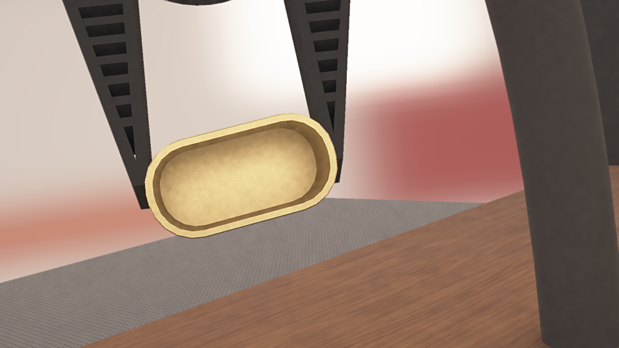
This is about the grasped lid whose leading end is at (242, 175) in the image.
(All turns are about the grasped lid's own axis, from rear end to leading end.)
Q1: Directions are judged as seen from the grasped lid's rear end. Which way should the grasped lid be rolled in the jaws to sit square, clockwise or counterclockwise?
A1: counterclockwise
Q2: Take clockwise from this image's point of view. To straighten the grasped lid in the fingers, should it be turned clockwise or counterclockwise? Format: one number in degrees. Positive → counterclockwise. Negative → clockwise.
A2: -7.3
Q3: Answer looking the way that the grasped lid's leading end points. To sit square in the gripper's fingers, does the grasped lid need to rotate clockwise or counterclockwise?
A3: counterclockwise
